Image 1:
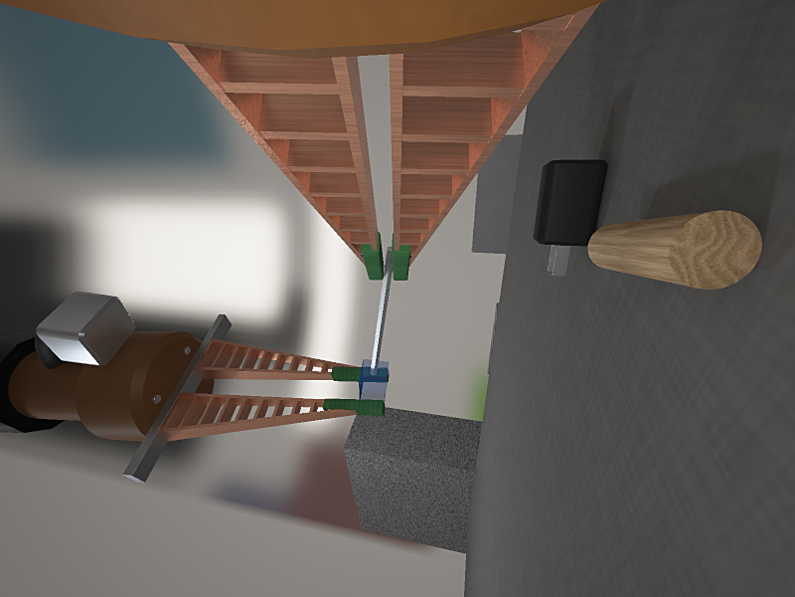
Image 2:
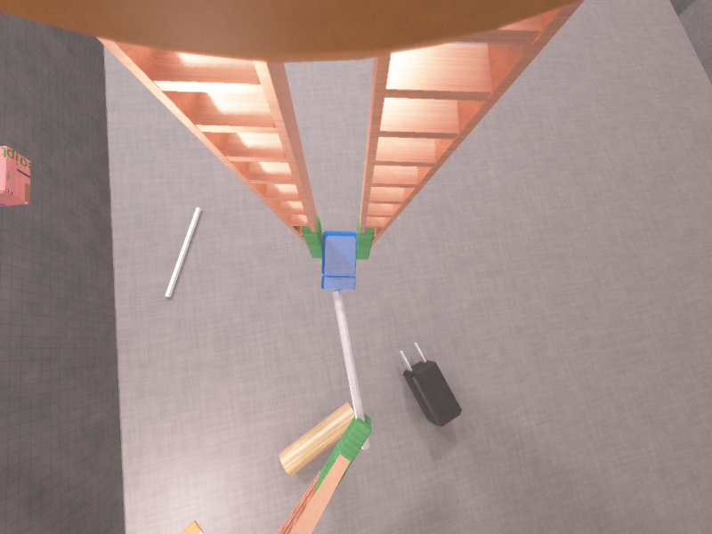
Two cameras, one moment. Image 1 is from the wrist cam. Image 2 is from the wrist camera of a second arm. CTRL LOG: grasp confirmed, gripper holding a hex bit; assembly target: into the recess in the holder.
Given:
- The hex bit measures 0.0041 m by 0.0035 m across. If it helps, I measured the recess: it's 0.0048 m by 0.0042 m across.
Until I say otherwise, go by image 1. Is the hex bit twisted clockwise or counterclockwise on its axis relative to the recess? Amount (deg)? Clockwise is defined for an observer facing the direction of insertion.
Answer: Can't tell exactly from this view: somewhere between 8° clockwise and 23° counterclockwise. A closer look or another angle would help.
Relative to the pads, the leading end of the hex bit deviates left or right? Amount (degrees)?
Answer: Left, 7°
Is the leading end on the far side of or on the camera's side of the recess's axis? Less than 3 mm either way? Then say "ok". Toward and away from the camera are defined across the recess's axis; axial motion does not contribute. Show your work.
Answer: Image 1: leading end at (373, 373), recess at (374, 371)
Image 2: leading end at (336, 290), recess at (338, 289)
Let g be the gap along the axis, d the offset away from image 1's camera, and s the offset to the right in image 1
s ≈ -0.4 mm
In image 1 it looks -0.7 mm out along the axis: 0.54 g + 0.84 d = -0.7
In image 2 it looks 0.5 mm out along the axis: 1.0 g + 0.02 s = 0.5
Solving: g = 0.5 mm, d = -1.2 mm
=> ok
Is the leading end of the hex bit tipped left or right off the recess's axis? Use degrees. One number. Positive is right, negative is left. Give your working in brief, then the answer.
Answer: Leading end at (373, 373)
50 mm back along its center line: (384, 295)
If it were straight, that would be at (375, 309)
The difference has a component of 8.6 px right
At about 2.27 px/mm, that's 8.6 / 2.27 = 3.8 mm
Its rear end leans asin(3.8 / 50) = 4° that way, so its leading end points left
=> -4
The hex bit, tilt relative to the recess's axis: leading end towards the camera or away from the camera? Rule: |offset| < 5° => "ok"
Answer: Towards
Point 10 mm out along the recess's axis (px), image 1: (374, 361)
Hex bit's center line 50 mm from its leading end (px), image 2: (356, 396)
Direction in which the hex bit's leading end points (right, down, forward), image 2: [-0.18, -0.98, 0.01]
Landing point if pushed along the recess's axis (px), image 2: (336, 289)
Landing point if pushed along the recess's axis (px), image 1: (373, 373)
